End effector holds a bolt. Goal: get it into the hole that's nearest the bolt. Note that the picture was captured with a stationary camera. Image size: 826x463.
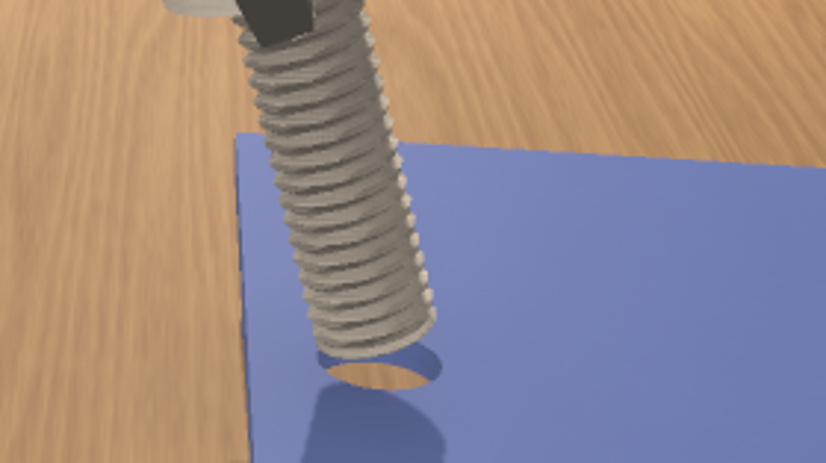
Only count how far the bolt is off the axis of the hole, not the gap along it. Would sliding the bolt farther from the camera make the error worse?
No
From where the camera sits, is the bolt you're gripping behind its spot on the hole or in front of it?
In front
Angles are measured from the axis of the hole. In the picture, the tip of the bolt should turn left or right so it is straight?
left
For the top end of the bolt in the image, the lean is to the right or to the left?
left
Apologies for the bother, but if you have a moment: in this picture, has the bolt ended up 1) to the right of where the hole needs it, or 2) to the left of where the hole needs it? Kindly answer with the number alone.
2
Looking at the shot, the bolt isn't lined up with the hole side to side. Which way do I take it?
Right
